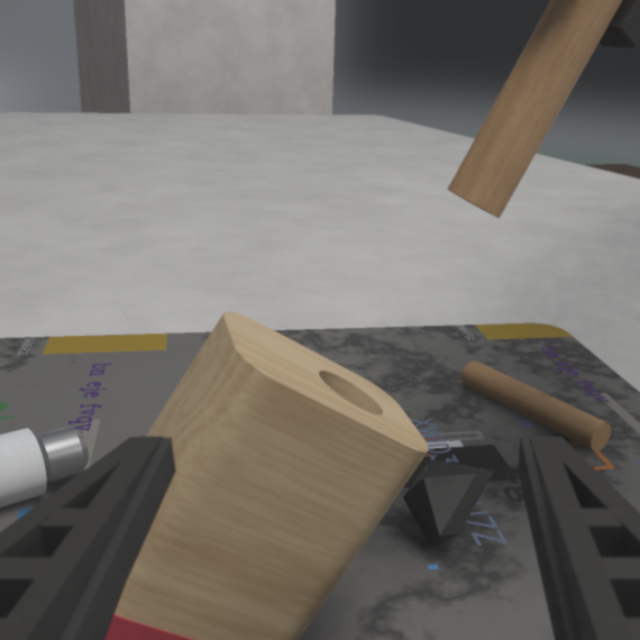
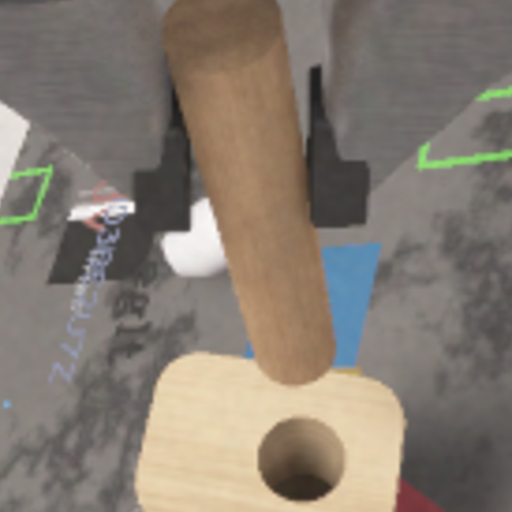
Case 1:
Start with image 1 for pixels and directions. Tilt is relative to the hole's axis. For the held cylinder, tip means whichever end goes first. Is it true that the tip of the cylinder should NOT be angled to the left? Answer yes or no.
no

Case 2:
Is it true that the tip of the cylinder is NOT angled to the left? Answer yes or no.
yes

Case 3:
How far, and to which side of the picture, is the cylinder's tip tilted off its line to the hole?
5° to the right
